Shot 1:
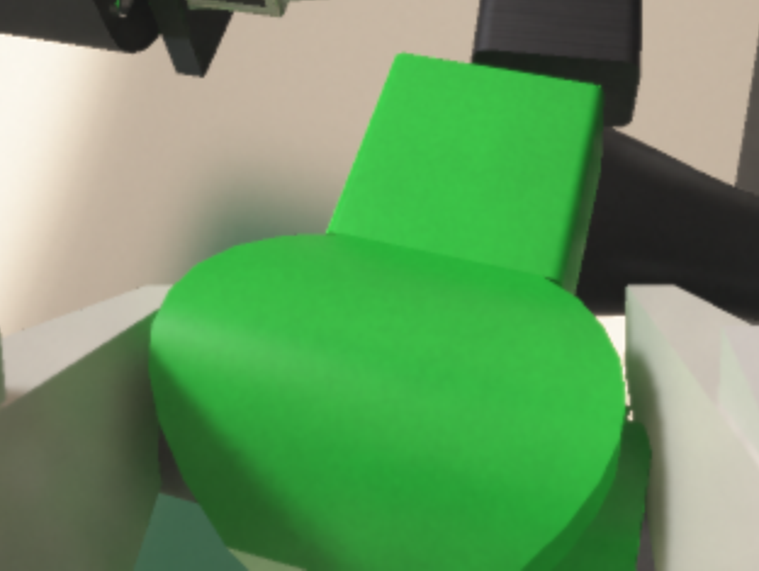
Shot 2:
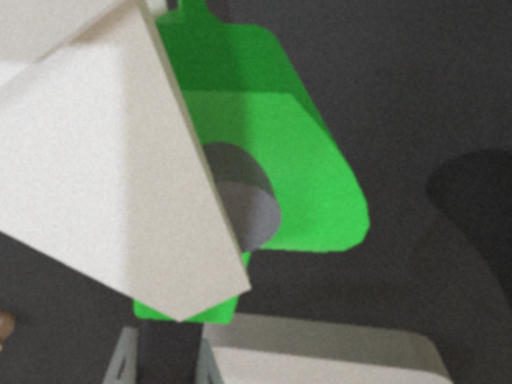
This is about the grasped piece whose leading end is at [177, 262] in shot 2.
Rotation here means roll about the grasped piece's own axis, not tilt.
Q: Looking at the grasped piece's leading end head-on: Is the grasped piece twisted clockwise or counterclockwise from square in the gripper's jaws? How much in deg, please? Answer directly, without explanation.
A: clockwise, 3.3 degrees
